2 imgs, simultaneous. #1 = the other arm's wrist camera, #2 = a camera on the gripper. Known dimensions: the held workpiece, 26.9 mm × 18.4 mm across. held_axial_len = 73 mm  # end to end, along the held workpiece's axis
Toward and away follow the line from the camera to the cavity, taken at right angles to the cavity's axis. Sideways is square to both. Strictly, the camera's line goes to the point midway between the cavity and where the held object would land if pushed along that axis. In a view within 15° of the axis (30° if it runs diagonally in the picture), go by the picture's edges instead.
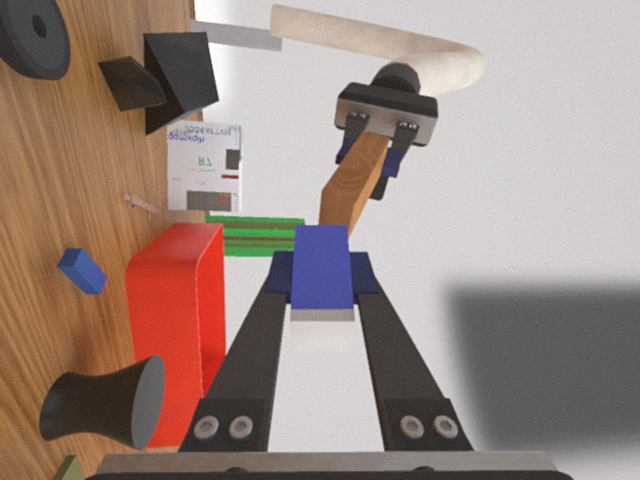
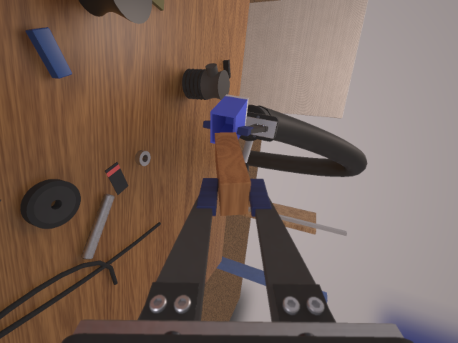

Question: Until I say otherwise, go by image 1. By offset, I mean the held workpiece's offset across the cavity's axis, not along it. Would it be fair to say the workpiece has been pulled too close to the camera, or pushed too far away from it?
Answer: pulled

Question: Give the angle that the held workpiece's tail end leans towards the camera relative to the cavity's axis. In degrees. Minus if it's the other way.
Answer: -7

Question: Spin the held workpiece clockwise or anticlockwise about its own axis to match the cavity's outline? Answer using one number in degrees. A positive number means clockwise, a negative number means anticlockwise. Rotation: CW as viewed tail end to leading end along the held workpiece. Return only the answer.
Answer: 2

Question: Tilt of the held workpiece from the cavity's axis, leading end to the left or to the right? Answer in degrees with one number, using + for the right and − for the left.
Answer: -22

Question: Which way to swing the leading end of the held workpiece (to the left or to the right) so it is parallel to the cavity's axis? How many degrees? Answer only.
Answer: 22 deg right

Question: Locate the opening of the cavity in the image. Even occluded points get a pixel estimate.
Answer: (320, 246)

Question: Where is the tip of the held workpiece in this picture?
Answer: (335, 217)

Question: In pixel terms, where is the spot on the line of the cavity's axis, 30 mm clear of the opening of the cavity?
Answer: (320, 205)

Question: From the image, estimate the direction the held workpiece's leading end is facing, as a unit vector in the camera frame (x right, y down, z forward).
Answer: [-0.38, 0.65, -0.66]

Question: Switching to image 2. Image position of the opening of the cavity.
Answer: (222, 130)

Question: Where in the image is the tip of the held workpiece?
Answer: (225, 146)

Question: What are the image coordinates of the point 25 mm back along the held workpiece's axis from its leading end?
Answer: (227, 160)

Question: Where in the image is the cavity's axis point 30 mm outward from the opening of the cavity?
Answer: (210, 146)

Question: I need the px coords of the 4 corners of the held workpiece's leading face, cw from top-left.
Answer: (215, 133), (234, 132), (234, 157), (216, 158)

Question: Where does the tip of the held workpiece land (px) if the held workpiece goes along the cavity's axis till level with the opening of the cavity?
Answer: (229, 138)

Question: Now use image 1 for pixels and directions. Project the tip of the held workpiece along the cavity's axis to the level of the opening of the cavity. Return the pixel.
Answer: (336, 237)
